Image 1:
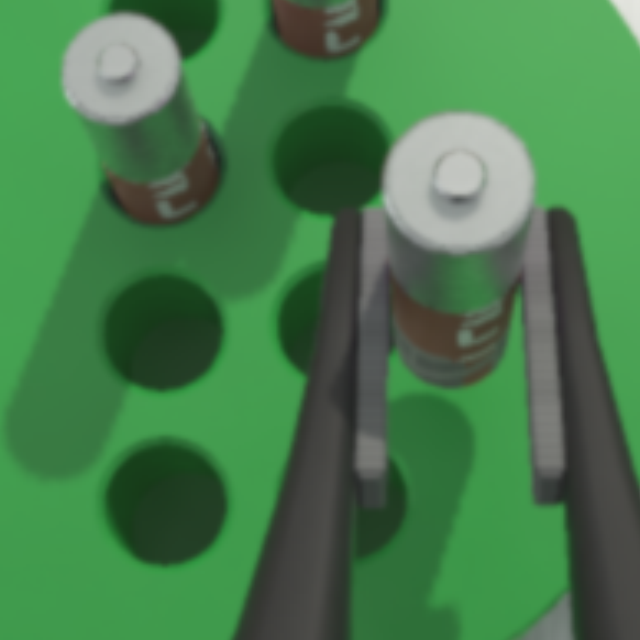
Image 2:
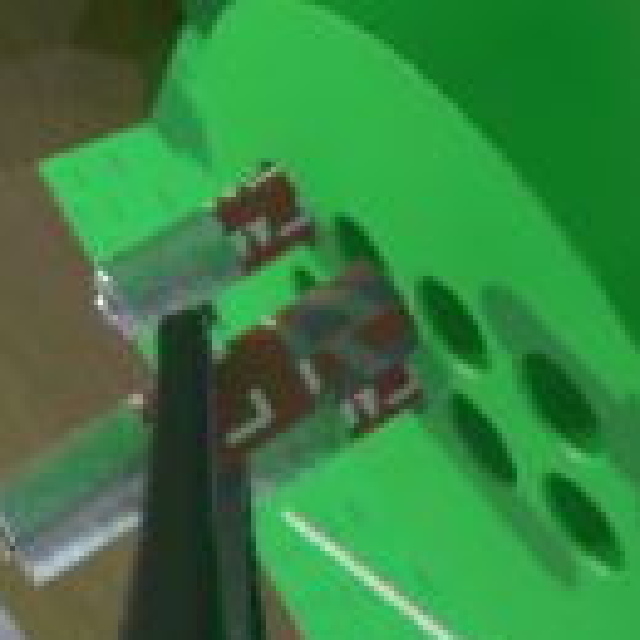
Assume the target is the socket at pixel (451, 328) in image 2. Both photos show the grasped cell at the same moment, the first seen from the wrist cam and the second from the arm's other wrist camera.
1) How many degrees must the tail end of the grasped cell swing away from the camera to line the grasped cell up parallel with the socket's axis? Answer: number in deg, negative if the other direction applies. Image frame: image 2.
0
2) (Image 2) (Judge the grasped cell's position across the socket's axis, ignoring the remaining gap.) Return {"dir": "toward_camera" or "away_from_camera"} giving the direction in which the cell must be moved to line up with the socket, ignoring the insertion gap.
{"dir": "away_from_camera"}
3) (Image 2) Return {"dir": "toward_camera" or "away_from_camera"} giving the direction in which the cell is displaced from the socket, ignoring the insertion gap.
{"dir": "toward_camera"}
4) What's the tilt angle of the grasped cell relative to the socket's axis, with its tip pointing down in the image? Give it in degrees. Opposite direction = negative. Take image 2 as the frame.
0
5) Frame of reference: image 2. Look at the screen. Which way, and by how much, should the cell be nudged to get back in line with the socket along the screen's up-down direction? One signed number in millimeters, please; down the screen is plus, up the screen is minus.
+5.3 mm
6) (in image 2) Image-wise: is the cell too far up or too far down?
Too far up
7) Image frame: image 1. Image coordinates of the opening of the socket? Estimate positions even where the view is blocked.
(337, 323)
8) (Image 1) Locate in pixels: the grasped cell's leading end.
(451, 334)
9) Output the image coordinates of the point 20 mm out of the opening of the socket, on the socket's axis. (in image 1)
(326, 267)
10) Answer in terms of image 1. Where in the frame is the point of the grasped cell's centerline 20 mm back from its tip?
(454, 275)
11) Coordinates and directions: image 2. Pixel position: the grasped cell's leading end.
(389, 305)
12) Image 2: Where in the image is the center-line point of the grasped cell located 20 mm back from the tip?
(222, 406)
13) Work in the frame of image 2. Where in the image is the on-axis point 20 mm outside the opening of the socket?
(298, 423)
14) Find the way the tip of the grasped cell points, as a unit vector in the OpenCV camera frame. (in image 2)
[0.85, -0.47, 0.24]
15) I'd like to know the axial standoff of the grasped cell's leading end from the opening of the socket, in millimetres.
8.1
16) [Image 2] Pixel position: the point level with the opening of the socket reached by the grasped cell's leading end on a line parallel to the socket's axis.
(453, 265)
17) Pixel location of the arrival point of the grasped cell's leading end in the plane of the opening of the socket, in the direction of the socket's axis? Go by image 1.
(450, 354)
